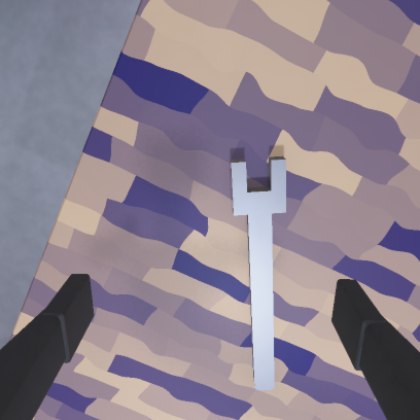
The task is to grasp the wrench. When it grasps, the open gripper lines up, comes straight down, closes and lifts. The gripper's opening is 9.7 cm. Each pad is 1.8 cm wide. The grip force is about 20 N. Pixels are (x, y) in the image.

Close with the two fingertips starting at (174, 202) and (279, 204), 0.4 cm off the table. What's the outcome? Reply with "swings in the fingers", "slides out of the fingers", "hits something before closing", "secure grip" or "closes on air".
hits something before closing
